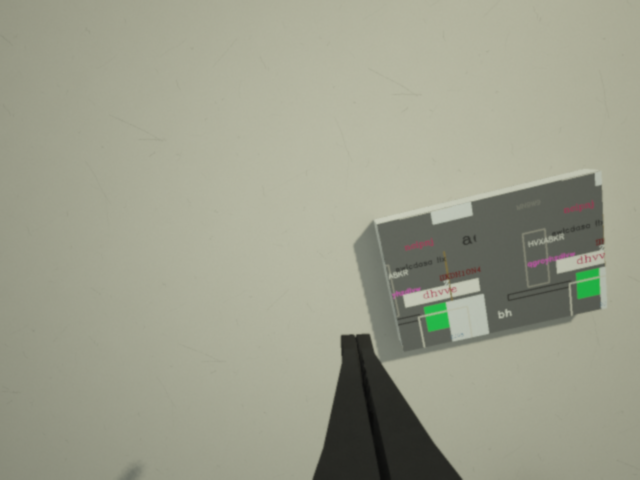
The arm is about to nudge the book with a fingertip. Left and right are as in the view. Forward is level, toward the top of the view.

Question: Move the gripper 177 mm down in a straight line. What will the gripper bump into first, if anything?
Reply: Nothing
